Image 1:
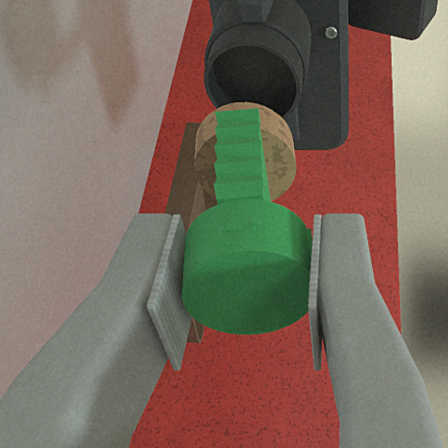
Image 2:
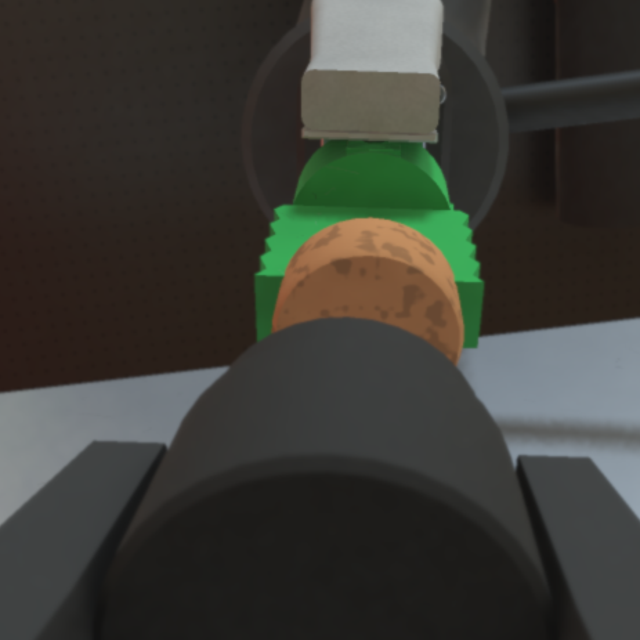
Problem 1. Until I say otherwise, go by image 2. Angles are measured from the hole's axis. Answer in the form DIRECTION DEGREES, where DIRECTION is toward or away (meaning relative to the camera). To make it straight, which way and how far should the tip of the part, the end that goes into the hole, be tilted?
toward 8

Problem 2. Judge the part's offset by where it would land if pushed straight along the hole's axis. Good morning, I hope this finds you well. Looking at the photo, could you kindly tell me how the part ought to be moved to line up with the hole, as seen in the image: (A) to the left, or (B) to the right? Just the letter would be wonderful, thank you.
A

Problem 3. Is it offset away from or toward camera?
Toward

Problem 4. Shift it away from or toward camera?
Away
